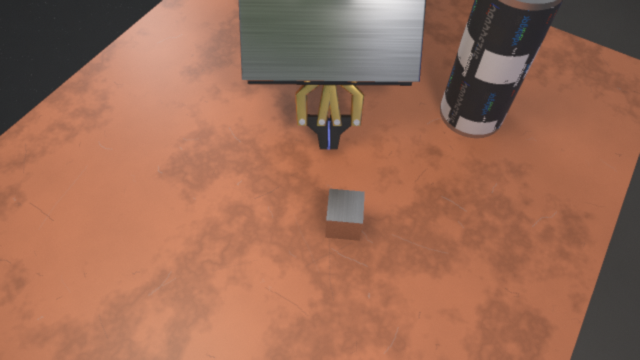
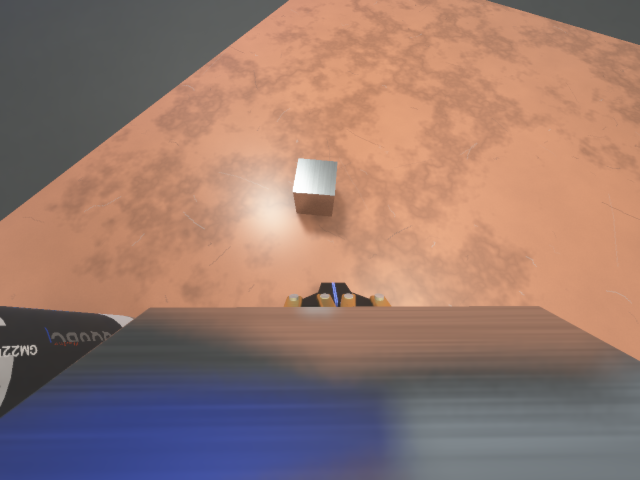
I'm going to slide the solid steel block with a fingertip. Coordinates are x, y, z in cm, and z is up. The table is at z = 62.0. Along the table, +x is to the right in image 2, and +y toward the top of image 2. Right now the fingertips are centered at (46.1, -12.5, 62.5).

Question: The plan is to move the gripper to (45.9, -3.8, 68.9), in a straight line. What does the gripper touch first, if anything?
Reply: Nothing

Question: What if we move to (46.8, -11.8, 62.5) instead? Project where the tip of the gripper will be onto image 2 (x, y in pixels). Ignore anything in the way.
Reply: (344, 278)

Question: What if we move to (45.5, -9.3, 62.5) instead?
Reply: (321, 238)
